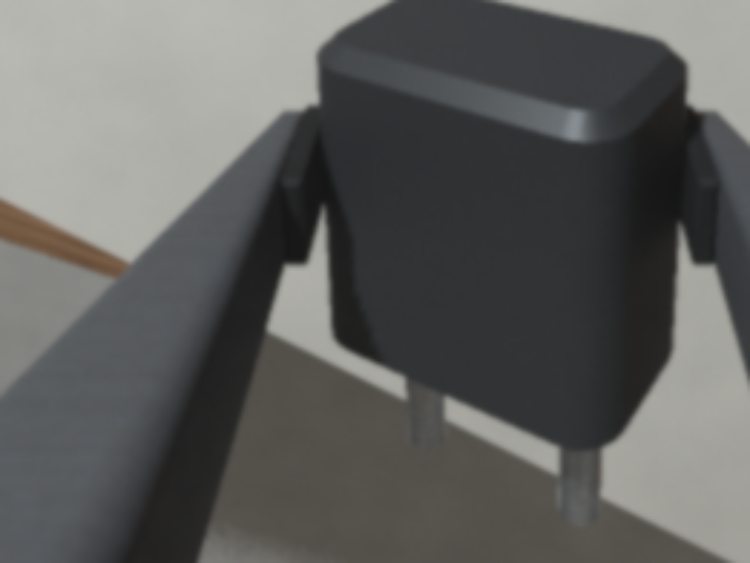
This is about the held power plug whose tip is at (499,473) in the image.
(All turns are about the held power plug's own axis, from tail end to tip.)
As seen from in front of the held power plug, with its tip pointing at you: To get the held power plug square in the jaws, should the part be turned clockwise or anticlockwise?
Clockwise

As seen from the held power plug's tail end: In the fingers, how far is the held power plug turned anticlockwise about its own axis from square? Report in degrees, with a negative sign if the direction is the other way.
-30.9

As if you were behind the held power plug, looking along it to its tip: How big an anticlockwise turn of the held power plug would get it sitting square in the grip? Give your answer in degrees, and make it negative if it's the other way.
30.9
